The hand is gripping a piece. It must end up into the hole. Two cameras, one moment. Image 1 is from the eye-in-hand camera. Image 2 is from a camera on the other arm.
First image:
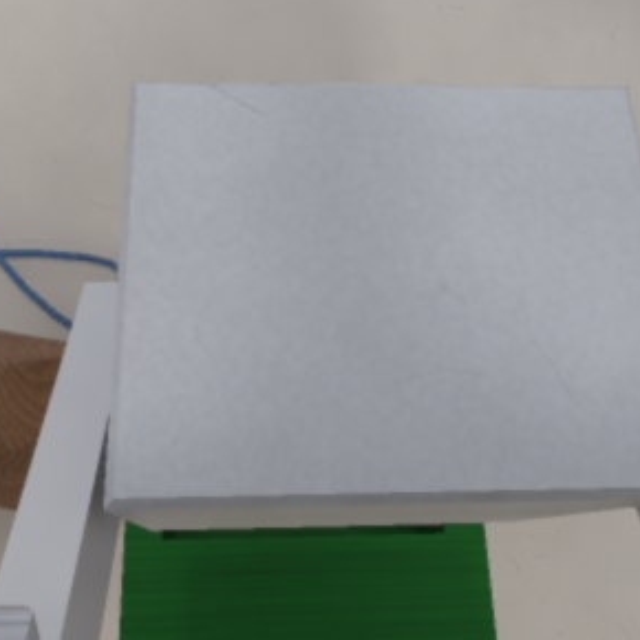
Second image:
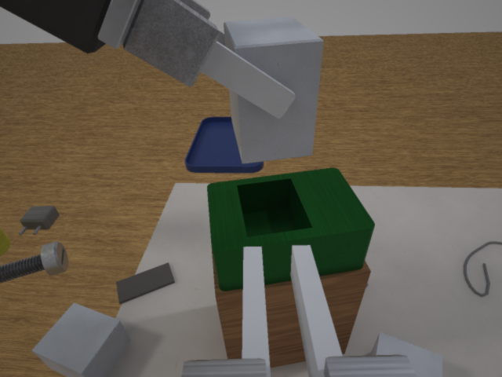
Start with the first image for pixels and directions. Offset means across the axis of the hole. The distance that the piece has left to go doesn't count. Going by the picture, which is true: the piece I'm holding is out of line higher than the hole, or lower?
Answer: lower
